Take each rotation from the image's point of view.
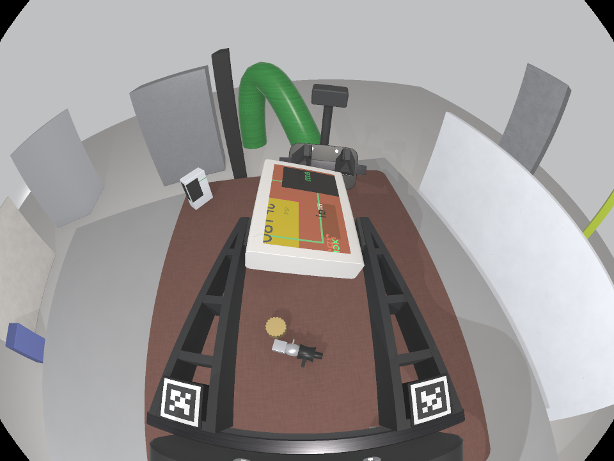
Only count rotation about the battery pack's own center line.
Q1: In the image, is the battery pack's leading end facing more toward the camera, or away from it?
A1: Away
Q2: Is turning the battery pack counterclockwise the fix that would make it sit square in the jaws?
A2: Yes
